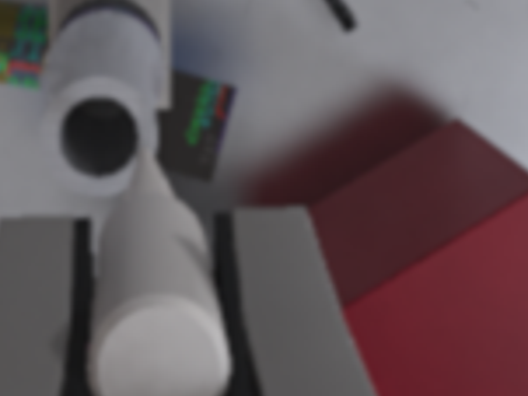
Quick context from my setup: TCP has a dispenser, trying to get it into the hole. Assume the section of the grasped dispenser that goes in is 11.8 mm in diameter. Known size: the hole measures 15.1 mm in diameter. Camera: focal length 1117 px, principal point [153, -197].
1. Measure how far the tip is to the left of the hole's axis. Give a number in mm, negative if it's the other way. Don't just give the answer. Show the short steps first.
Tip at [145, 154], hole at [98, 136]
Gap along the axis ≈ 1.0 mm
Pushed straight in, it lands at [145, 153]
Its miss has a component of 46.4 px right
Scale that way ≈ 5.36 px/mm
Offset = 46.4 / 5.36 = 8.7 mm
So: -8.7
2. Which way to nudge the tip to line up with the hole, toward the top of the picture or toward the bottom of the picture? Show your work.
Tip at [145, 154], hole at [98, 136]
Gap along the axis ≈ 1.0 mm
Pushed straight in, it lands at [145, 153]
Its miss has a component of 16.6 px toward the bottom of the picture
Scale that way ≈ 5.46 px/mm
Offset = 16.6 / 5.46 = 3.0 mm
So: Up
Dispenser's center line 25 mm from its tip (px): [147, 193]
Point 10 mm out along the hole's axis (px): [97, 150]
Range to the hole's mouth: 21.8 cm
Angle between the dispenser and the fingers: 34°
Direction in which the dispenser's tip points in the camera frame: [-0.02, 0.06, 1.00]
